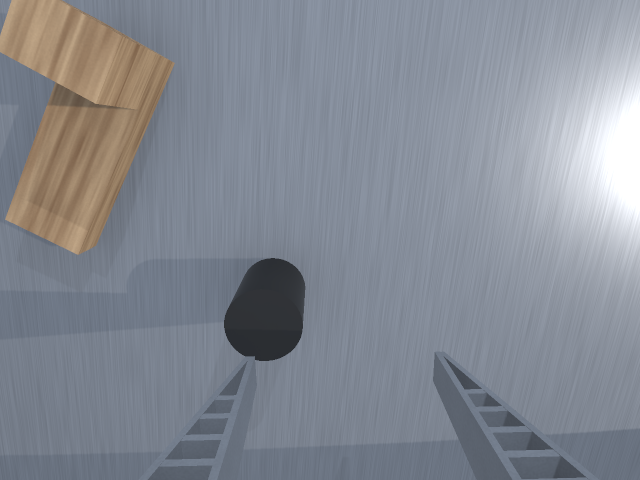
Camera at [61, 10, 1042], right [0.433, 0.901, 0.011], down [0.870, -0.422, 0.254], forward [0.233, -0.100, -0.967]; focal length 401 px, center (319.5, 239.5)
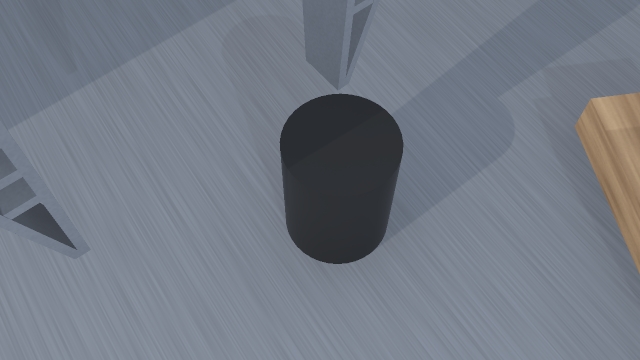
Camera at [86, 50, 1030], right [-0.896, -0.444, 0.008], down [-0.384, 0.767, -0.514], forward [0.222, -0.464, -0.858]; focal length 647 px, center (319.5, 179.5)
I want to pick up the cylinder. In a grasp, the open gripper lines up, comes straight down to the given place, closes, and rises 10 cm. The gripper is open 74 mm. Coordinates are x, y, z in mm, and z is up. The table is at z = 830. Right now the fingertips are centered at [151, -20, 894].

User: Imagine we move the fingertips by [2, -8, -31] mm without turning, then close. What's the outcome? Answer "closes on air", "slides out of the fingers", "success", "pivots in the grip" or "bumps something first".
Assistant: bumps something first

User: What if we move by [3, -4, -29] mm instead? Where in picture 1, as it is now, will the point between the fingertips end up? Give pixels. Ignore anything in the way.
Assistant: [335, 343]

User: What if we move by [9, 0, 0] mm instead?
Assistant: [353, 384]

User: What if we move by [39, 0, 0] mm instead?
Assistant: [381, 438]

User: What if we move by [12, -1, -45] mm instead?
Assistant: [347, 340]

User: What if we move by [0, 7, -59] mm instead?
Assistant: [349, 303]

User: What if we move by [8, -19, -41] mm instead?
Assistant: [312, 350]

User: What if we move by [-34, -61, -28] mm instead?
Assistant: [194, 328]
